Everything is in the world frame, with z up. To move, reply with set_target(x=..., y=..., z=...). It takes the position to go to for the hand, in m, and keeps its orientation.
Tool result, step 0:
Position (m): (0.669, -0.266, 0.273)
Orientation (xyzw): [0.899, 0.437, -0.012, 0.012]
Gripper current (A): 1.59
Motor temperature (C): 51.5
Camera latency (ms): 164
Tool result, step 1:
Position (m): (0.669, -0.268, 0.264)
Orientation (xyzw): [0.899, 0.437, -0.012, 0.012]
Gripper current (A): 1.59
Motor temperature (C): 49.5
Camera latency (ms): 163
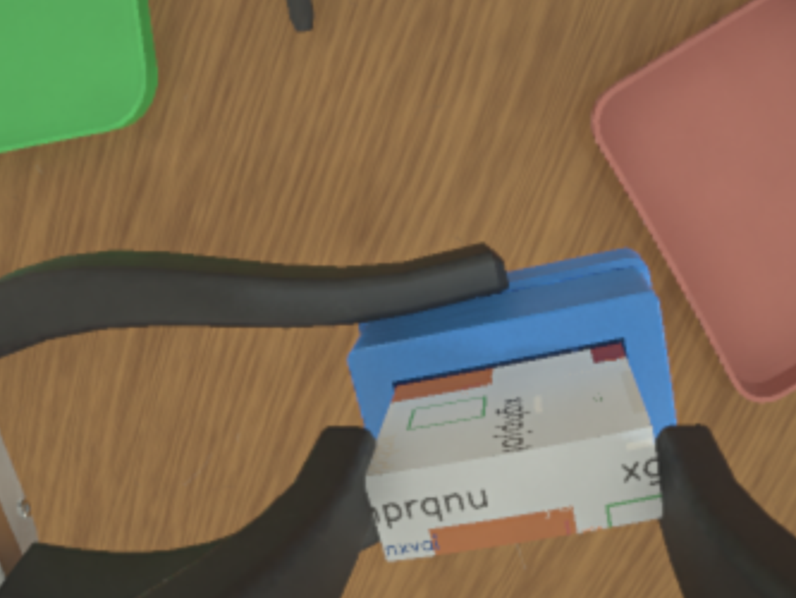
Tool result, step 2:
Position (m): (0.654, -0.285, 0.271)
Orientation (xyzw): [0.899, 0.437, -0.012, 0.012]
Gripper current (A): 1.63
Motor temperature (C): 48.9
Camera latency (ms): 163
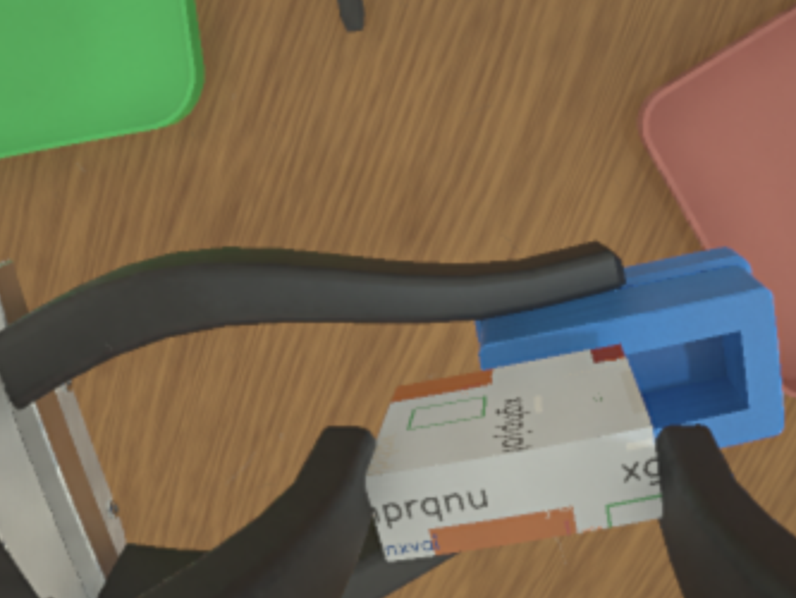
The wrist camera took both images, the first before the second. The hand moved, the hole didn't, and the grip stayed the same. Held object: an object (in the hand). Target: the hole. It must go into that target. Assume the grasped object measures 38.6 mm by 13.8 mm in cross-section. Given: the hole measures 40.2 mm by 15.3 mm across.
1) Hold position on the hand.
set_target(x=0.654, y=-0.285, z=0.271)
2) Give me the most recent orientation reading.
[0.899, 0.437, -0.012, 0.012]
